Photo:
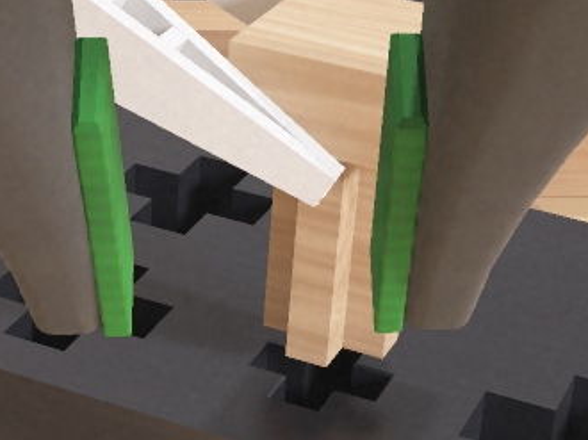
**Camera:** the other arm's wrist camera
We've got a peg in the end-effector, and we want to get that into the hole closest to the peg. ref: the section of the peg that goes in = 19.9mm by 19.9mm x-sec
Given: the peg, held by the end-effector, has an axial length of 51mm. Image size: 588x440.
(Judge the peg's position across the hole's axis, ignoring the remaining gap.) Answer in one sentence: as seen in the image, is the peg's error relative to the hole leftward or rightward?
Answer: Its error is rightward.
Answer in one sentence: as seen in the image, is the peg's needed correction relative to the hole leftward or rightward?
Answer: Its needed correction is leftward.
